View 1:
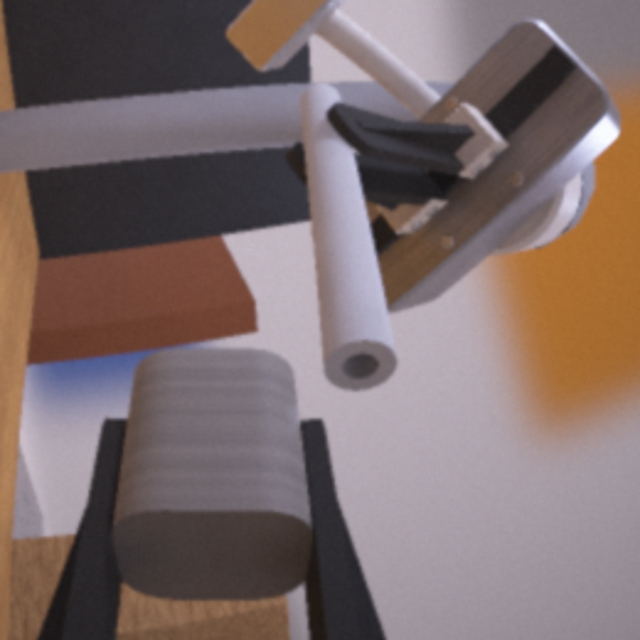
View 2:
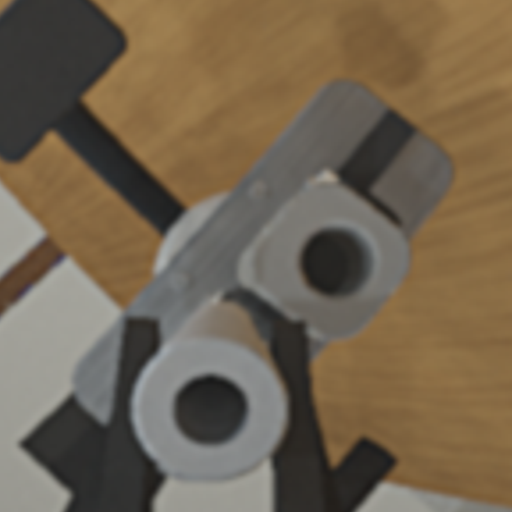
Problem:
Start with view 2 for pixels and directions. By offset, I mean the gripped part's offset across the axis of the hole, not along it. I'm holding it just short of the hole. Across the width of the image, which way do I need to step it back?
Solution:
To the right.
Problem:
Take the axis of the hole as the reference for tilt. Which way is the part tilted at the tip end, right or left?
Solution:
Right
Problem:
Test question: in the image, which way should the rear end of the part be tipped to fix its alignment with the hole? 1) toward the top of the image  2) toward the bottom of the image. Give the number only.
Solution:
1
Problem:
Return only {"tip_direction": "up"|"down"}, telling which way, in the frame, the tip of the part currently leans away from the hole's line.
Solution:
{"tip_direction": "up"}
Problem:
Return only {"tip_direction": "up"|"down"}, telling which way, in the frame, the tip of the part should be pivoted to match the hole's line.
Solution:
{"tip_direction": "down"}
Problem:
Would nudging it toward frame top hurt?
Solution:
No
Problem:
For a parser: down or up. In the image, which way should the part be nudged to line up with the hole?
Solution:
up
